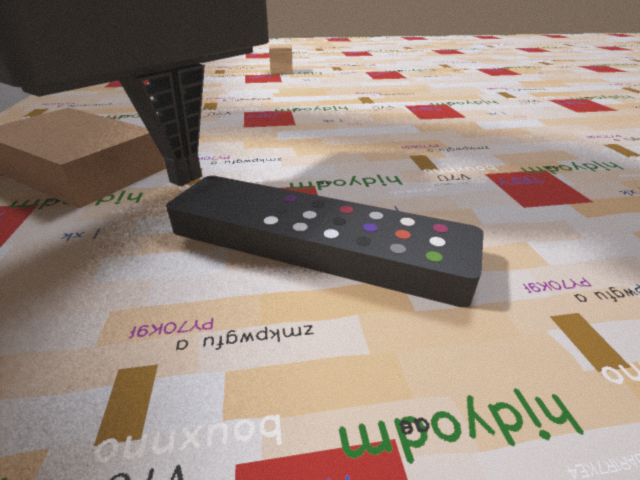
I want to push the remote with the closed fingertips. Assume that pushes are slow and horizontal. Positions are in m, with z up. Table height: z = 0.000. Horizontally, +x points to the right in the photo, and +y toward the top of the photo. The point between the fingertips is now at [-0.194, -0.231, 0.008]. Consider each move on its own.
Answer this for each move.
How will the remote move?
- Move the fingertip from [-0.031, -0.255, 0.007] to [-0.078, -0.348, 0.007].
It slides, and turns clockwise by about 40° (seen from above).
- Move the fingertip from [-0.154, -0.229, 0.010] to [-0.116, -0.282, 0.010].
It slides, and turns counterclockwise by about 15° (seen from above).
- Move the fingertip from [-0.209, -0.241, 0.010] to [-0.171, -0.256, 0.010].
It slides along with almost no turn.
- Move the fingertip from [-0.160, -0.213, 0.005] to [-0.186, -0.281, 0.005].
It slides, and turns counterclockwise by about 25° (seen from above).
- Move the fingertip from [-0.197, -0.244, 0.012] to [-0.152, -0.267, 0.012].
It slides along with almost no turn.
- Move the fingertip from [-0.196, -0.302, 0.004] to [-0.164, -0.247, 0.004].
It slides, and turns clockwise by about 25° (seen from above).
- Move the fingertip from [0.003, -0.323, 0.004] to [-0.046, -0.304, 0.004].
It slides along with almost no turn.
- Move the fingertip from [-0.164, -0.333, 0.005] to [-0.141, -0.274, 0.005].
It slides, and turns clockwise by about 20° (seen from above).
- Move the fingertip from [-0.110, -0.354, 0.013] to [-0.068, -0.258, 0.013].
It slides, and turns counterclockwise by about 45° (seen from above).
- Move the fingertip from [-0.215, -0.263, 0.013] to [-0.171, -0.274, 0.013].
It slides along with almost no turn.
